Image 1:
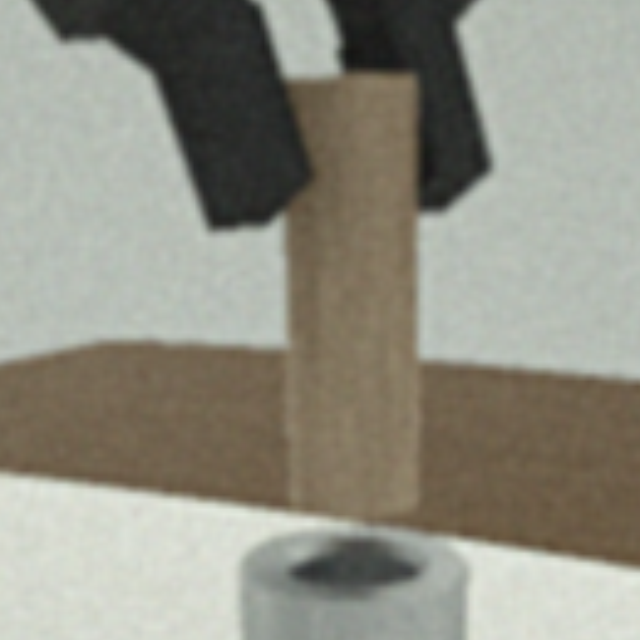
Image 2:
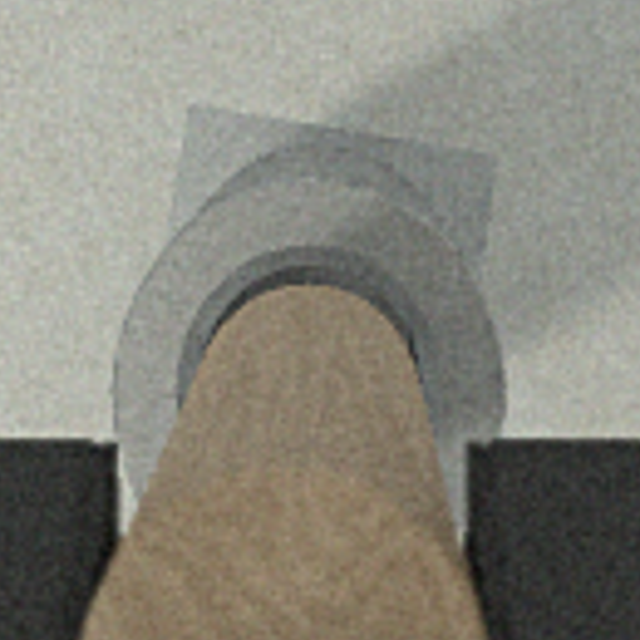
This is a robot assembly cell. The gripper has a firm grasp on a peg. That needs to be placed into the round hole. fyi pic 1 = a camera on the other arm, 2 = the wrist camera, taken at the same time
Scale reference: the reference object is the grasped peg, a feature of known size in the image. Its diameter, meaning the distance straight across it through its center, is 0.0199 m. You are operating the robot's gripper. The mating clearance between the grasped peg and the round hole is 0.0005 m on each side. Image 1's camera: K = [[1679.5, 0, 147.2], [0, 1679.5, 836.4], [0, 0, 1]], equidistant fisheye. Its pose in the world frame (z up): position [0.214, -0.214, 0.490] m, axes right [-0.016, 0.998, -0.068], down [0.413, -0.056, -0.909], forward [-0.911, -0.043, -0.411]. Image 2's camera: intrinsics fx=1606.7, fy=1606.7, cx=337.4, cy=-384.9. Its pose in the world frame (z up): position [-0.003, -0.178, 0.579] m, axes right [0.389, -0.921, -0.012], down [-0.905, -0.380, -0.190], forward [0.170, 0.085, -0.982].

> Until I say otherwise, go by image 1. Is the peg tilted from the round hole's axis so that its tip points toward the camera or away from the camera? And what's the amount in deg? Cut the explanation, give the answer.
0.1° away
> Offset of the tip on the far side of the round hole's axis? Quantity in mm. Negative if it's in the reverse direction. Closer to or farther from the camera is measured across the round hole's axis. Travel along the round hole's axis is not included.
-0.3
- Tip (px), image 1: (354, 500)
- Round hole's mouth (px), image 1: (353, 561)
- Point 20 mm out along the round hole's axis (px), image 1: (352, 439)
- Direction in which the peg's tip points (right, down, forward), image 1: [0.05, 0.88, 0.48]
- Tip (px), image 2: (307, 407)
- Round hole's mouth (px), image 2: (309, 387)
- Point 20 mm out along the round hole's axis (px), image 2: (305, 437)
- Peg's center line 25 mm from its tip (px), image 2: (301, 480)
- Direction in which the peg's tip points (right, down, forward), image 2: [0.00, 0.27, 0.96]
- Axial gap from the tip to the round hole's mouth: 10.2 mm
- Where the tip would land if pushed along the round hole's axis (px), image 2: (309, 384)
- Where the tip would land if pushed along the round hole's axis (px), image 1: (354, 561)
